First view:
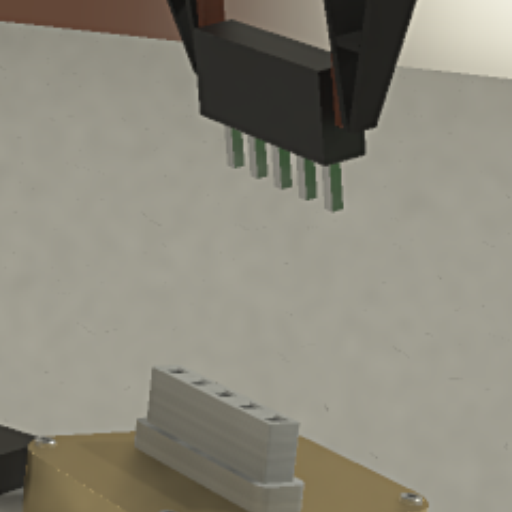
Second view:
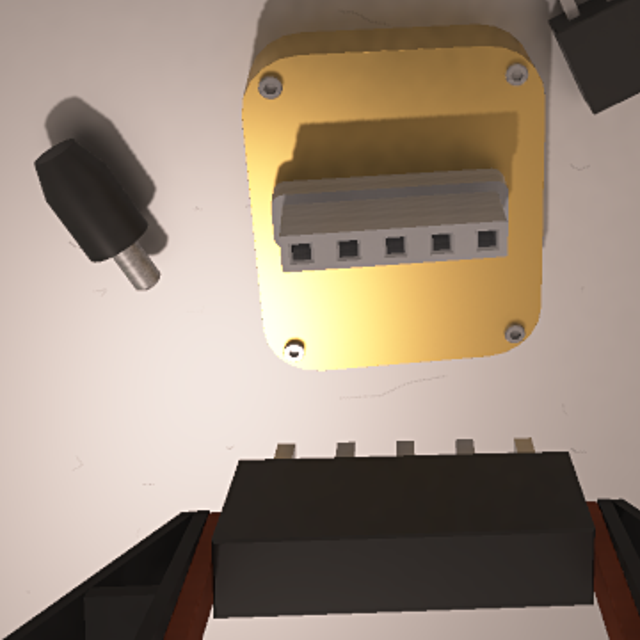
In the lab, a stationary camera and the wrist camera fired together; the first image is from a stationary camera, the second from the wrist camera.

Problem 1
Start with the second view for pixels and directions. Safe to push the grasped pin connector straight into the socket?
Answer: Not yet. Tilt the grasped pin connector's tail end 2 deg right and 15 deg farther from the camera, pivoting on its leading end. Twist it 2 deg counterclockwise, as seen from its tail end. Shift the grasped pin connector 1.7 mm right and 7.8 mm closer to the camera. Then slide it straight in.
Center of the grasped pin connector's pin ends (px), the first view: (283, 186)
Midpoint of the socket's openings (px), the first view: (223, 393)
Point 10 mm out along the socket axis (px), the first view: (228, 344)
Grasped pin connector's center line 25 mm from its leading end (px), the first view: (274, 64)
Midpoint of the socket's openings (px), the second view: (395, 246)
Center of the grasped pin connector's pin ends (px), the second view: (405, 449)
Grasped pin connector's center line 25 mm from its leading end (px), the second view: (405, 552)
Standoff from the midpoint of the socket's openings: 41.7 mm
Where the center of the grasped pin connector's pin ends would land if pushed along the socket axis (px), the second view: (389, 286)
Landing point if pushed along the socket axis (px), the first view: (260, 393)
